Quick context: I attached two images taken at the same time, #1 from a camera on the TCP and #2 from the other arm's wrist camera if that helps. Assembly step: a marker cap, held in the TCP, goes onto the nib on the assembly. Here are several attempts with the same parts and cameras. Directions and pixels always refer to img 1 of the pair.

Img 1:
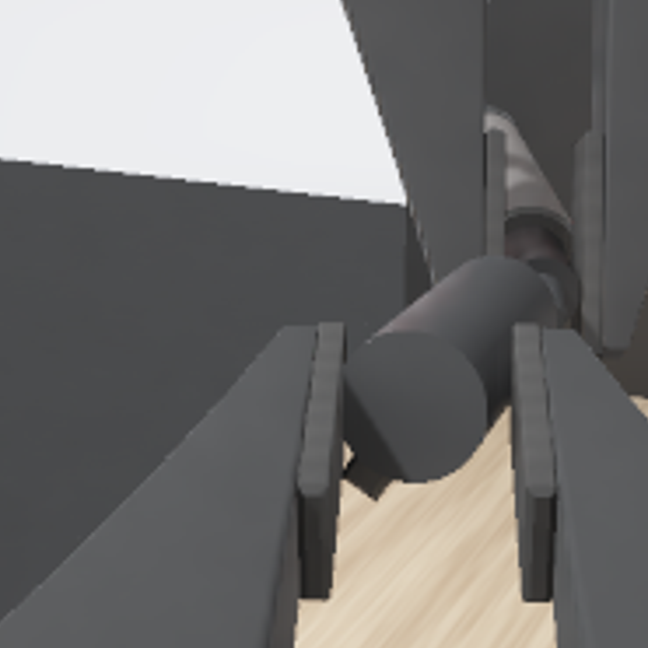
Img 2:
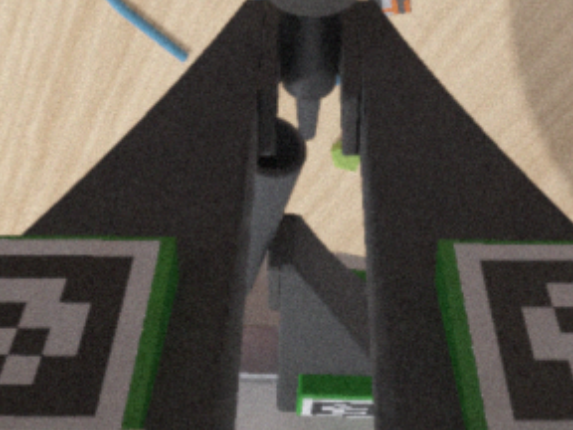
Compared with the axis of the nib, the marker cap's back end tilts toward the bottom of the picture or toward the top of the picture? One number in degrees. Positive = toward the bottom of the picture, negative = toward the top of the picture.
-1

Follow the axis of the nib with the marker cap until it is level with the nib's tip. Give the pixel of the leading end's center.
(496, 312)

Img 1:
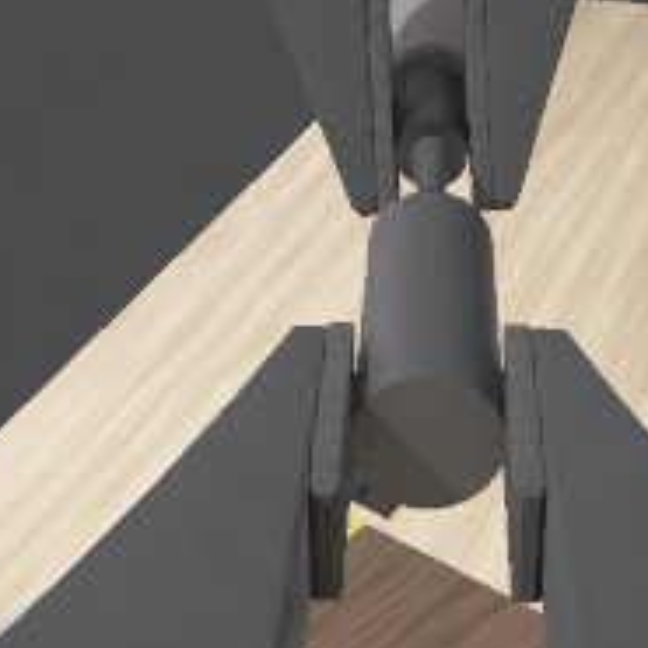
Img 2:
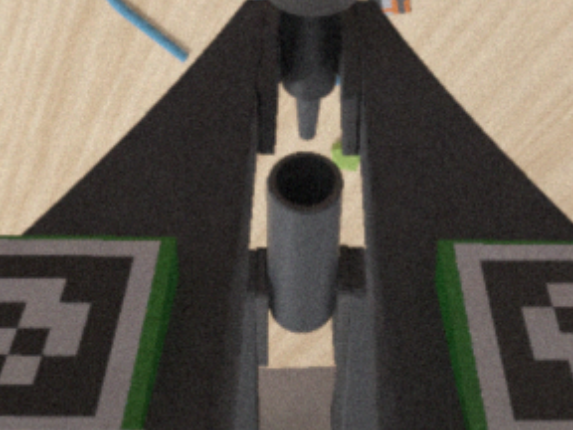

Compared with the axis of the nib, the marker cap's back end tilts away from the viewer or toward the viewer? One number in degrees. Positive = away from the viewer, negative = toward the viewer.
0

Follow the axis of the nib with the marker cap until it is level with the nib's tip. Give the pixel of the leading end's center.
(431, 198)

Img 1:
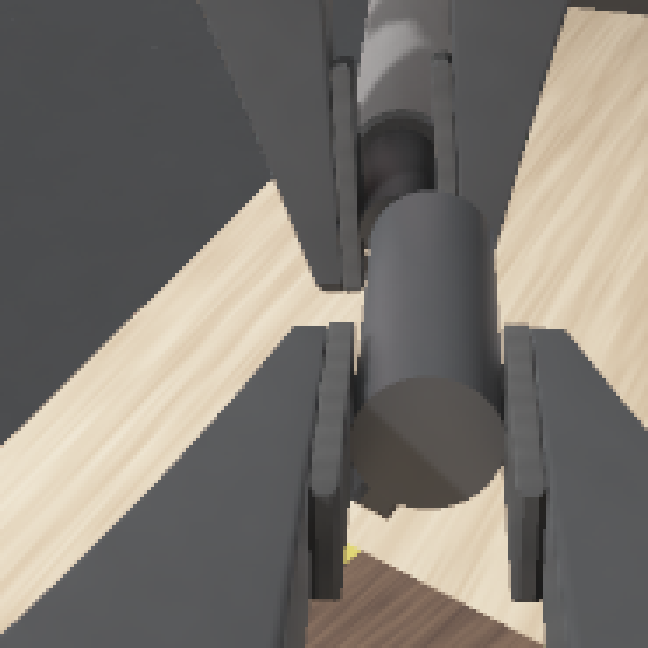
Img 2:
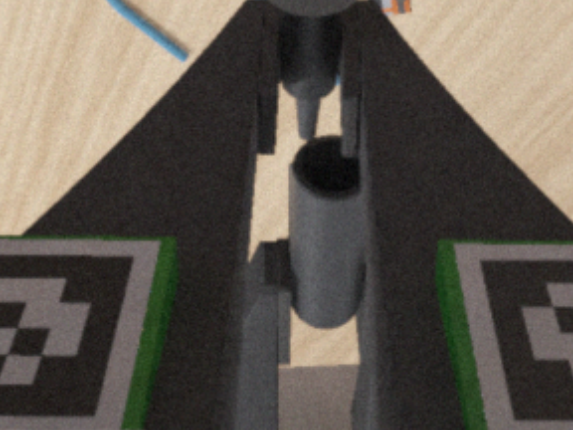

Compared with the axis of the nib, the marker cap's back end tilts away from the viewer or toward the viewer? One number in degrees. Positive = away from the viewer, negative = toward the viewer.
0

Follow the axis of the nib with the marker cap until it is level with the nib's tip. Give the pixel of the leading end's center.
(432, 238)

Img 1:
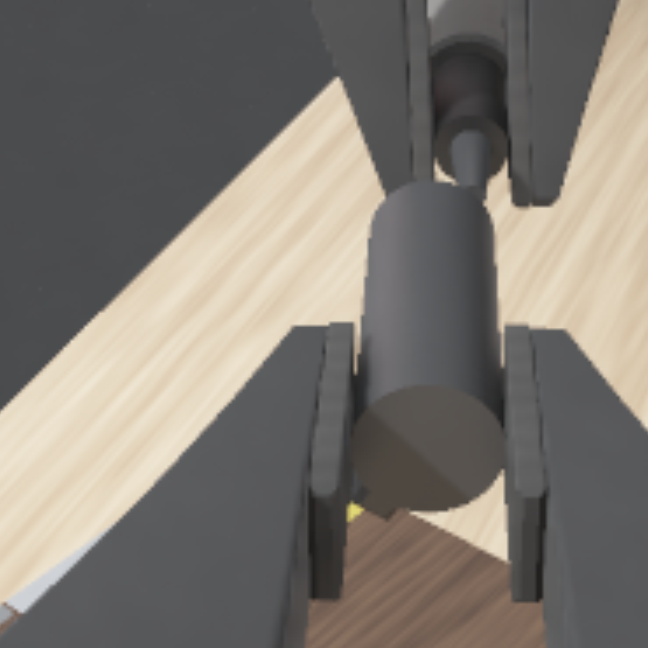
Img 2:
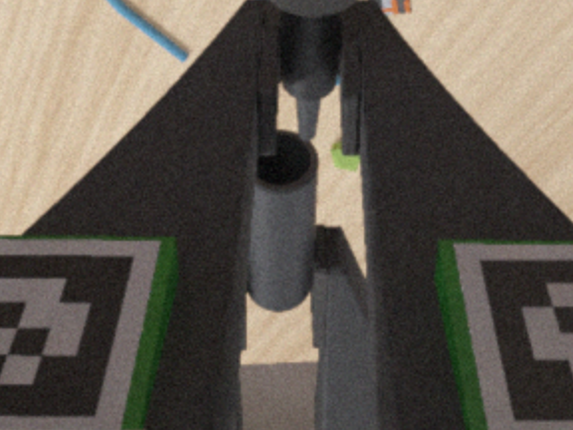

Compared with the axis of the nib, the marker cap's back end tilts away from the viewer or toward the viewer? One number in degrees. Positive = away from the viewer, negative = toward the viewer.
2

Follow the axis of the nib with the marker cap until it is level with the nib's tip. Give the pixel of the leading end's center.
(432, 204)

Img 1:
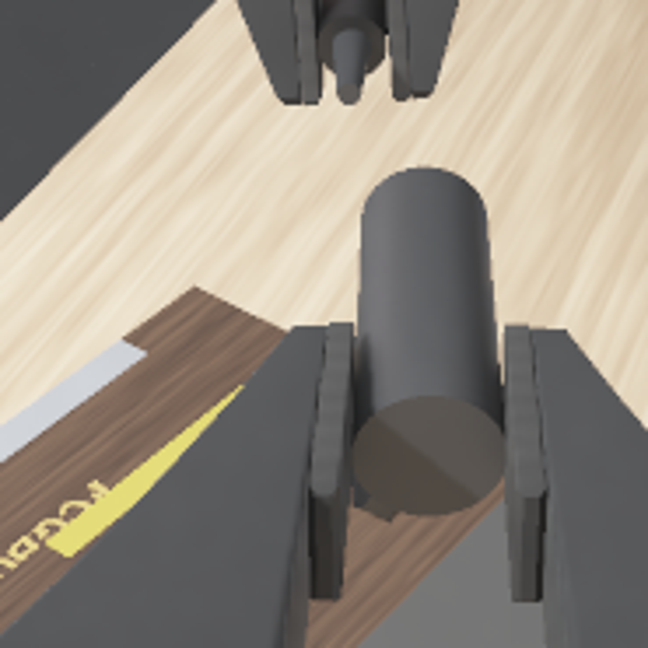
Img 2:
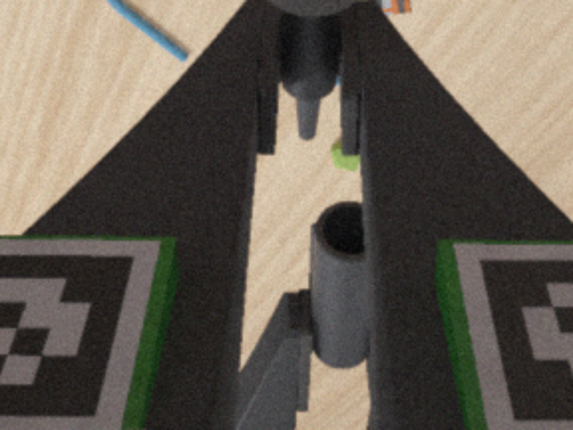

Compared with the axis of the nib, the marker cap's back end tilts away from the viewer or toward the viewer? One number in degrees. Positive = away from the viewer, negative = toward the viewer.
0

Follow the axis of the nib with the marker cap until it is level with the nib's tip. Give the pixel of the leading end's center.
(421, 97)

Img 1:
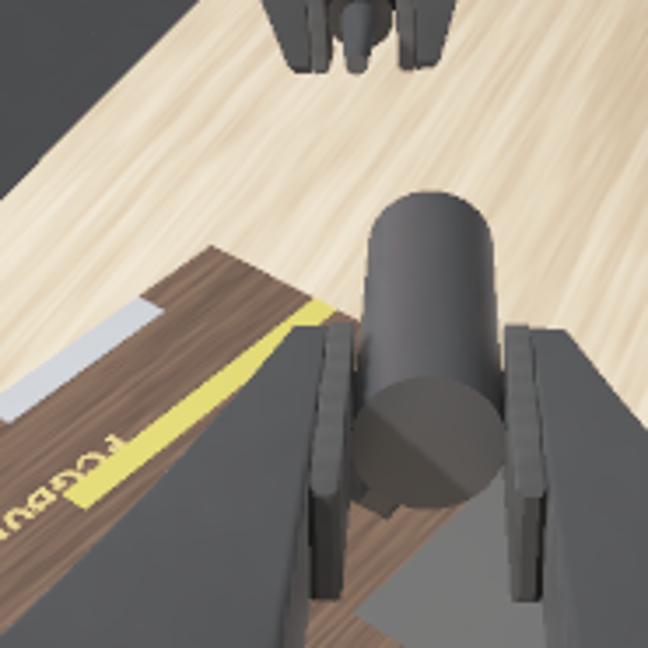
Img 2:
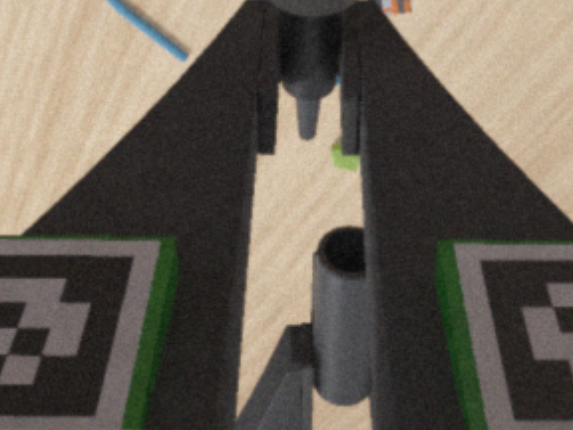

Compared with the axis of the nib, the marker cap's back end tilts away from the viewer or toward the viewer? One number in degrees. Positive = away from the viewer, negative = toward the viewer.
-8

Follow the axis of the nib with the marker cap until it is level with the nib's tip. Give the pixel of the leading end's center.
(431, 80)
